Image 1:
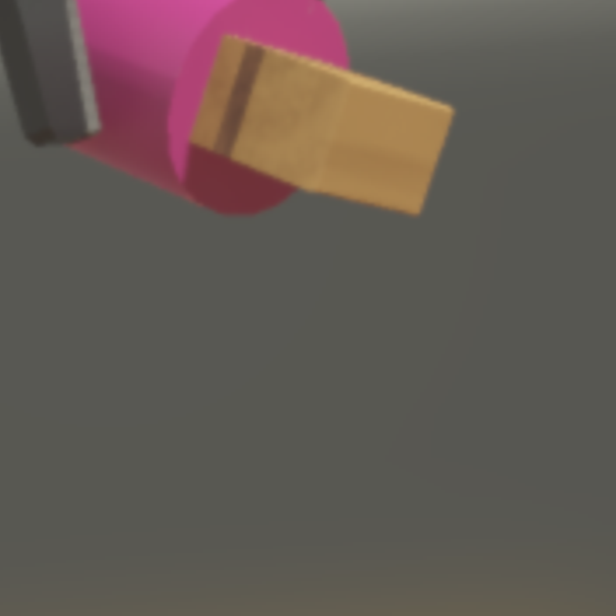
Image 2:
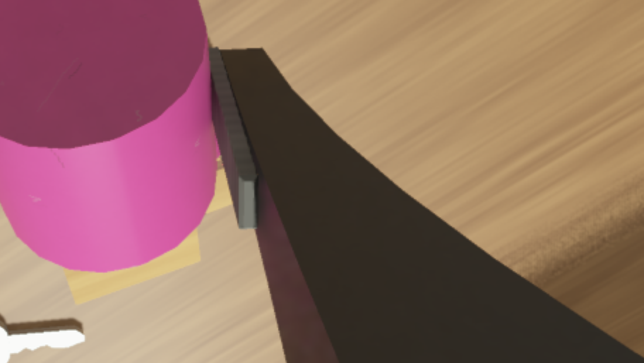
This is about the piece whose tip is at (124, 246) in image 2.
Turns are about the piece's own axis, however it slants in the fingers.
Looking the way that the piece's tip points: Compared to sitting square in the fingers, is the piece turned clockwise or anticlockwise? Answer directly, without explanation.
anticlockwise

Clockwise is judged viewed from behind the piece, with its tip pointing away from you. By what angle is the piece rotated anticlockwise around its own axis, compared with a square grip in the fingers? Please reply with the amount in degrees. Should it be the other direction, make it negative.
15.9

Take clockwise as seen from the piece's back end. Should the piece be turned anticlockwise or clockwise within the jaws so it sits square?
clockwise
